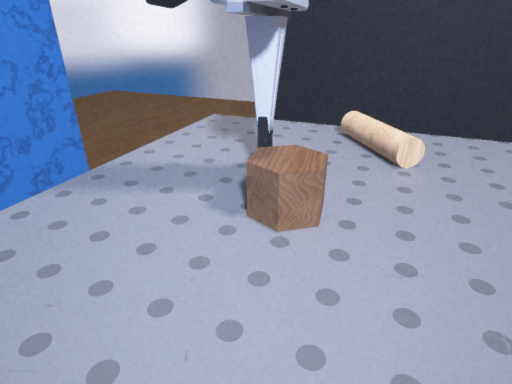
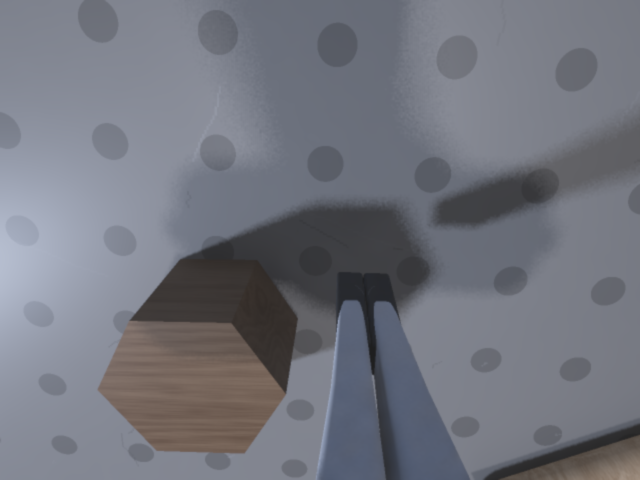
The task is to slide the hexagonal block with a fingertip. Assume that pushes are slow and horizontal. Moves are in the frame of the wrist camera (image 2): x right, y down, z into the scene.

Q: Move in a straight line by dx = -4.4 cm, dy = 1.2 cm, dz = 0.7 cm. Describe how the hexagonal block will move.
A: It slides, and turns counterclockwise by about 20° (seen from above).
